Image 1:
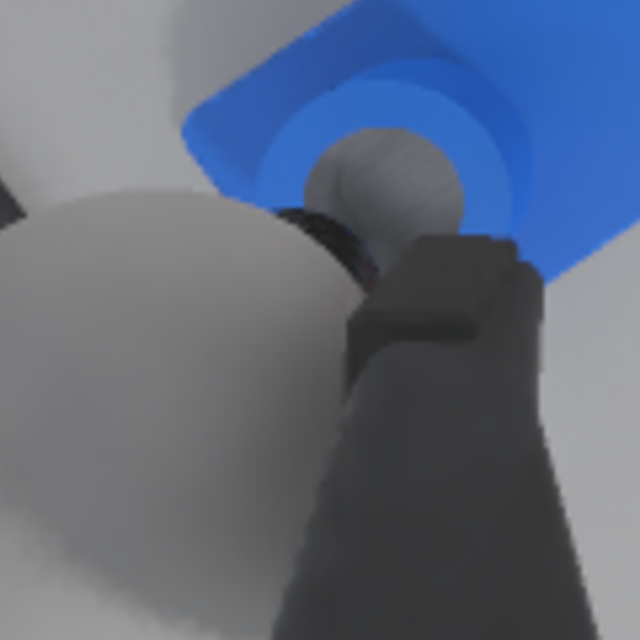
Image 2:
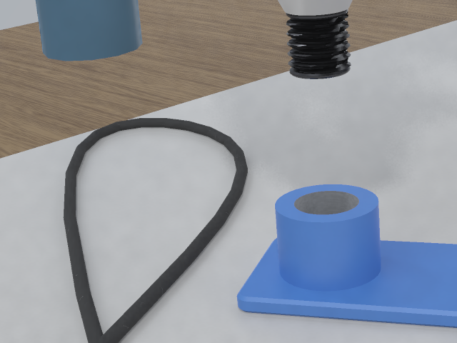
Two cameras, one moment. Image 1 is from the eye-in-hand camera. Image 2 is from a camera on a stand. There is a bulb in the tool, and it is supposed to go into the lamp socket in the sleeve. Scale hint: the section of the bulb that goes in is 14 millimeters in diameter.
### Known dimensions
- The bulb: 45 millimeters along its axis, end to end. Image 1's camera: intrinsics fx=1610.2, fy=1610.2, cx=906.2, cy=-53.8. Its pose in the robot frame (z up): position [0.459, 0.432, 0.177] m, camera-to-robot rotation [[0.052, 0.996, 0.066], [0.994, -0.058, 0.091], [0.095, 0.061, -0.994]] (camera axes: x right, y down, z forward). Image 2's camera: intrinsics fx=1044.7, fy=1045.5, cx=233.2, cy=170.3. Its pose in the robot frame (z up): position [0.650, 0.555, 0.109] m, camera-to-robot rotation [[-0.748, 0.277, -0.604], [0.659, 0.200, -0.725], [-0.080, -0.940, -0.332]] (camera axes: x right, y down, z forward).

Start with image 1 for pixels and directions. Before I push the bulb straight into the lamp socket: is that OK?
Yes. It's lined up and straight, so push it straight in.
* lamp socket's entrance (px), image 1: (383, 204)
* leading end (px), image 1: (293, 294)
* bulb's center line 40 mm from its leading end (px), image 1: (72, 504)
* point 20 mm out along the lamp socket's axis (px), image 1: (328, 258)
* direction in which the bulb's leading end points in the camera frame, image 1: [-0.09, -0.06, 0.99]
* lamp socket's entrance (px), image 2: (326, 202)
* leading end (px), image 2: (319, 71)
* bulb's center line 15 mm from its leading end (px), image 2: (316, 4)
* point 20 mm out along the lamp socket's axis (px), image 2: (321, 119)
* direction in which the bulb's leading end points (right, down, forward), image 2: [0.08, 0.94, 0.33]
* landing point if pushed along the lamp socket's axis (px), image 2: (326, 202)
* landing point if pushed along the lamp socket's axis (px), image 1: (385, 204)
